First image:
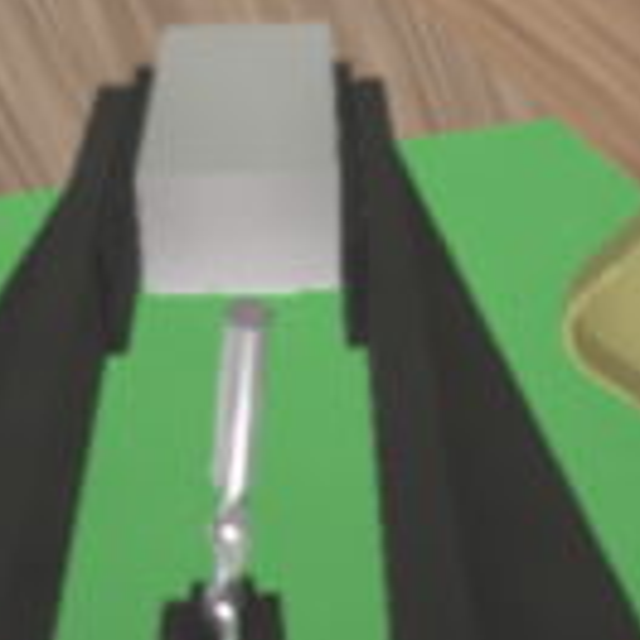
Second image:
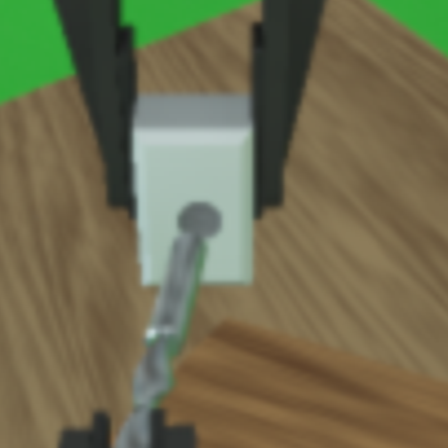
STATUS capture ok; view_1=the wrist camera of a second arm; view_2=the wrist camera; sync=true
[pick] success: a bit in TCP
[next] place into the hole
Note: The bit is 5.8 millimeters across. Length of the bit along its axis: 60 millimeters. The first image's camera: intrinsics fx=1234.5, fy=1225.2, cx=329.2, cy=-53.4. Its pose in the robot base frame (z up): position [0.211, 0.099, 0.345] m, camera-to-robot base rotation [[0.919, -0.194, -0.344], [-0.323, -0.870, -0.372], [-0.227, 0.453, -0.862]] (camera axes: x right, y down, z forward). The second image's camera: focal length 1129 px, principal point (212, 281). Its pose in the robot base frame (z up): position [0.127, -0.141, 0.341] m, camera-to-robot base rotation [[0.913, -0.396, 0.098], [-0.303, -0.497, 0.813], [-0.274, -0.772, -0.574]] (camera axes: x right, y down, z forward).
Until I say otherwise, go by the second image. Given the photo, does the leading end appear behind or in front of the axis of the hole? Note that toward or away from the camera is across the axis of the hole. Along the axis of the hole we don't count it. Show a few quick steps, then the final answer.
The second image: leading end at (190, 246), hole at (199, 221)
The first image: leading end at (249, 309), hole at (256, 205)
Let g be the gap along the axis, d the offset away from the second image's camera, and s the offset to the right in the second image
s ≈ -1.4 mm
In the second image it looks 4.0 mm out along the axis: 0.51 g + 0.86 d + 0.01 s = 4.0
In the first image it looks 12.0 mm out along the axis: 0.81 g - 0.59 d - 0.01 s = 12.0
Solving: g = 12.7 mm, d = -2.9 mm
Final answer: In front
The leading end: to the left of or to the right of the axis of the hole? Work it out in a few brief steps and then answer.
Leading end at (190, 246), hole at (199, 221)
Gap along the axis ≈ 12.8 mm
Pushed straight in, it lands at (192, 206)
Its miss has a component of 8.2 px to the left
Scale that way ≈ 5.84 px/mm
Offset = 8.2 / 5.84 = 1.4 mm
Final answer: Left
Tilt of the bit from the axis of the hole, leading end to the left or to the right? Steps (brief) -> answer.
Leading end at (190, 246)
30 mm back along its center line: (161, 357)
If it were straight, that would be at (184, 359)
The difference has a component of 23.6 px to the left
At about 7.19 px/mm, that's 23.6 / 7.19 = 3.3 mm
Its back end leans asin(3.3 / 30) = 6° that way, so its leading end points to the right
Final answer: Right
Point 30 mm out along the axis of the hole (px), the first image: (265, 400)
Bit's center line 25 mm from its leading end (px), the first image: (234, 465)
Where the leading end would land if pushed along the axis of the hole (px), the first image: (245, 221)
